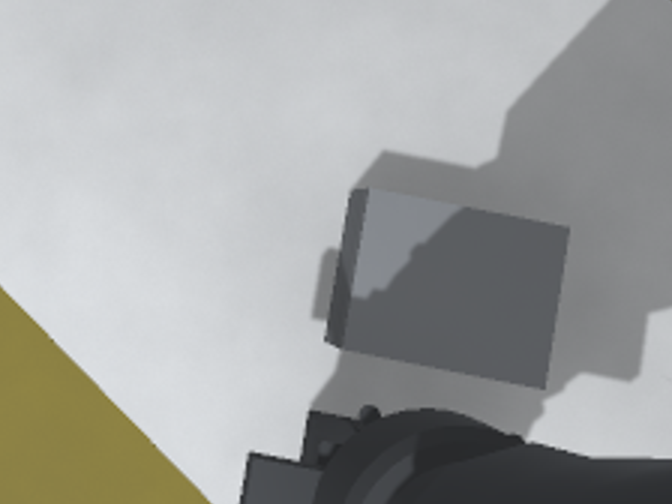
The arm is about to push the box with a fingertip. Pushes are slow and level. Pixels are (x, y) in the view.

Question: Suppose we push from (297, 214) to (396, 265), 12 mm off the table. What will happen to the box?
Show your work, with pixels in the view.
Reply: In the view, it goes mostly right.
The center of mass is at (443, 286).
The push's line passes through the center of mass.
Pushing right, through the center of mass, slides it with almost no turn.
Answer: It slides along with almost no turn.
